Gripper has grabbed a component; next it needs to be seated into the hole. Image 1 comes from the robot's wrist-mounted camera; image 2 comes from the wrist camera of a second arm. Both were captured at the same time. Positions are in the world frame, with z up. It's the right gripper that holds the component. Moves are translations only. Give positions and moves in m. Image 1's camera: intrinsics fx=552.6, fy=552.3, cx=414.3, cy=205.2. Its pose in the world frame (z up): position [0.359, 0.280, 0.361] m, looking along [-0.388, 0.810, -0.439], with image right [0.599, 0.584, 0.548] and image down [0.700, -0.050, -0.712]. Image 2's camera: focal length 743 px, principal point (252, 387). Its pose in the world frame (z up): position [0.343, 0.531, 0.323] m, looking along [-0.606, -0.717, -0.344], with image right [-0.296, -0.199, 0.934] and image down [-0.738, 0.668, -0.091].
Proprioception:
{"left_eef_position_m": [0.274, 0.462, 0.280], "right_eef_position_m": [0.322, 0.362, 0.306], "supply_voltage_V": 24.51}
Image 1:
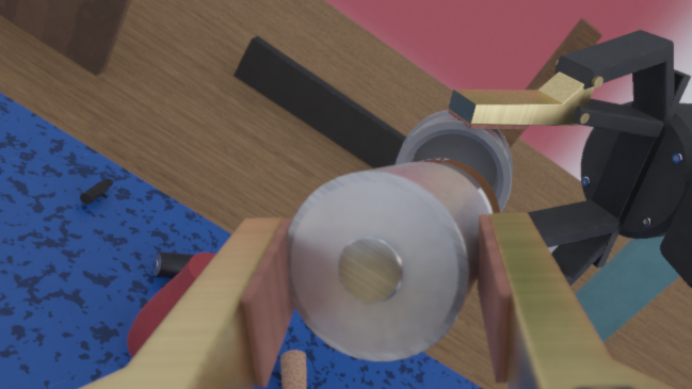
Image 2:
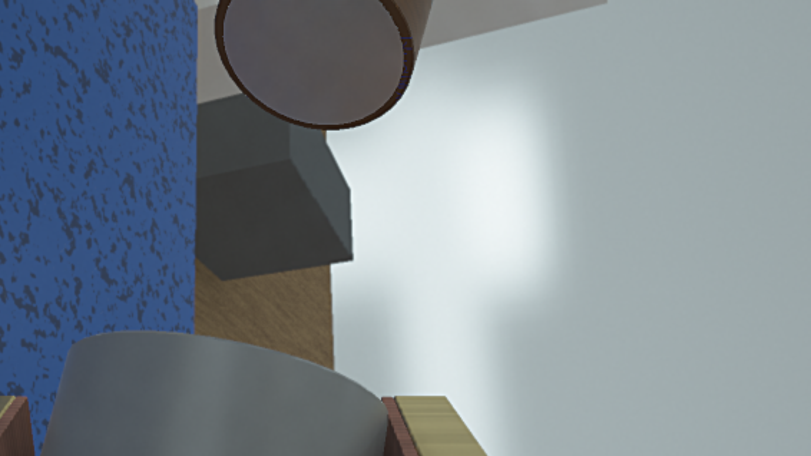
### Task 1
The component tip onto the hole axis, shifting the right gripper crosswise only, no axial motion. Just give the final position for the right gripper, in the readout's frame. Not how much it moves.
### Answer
[0.323, 0.362, 0.304]
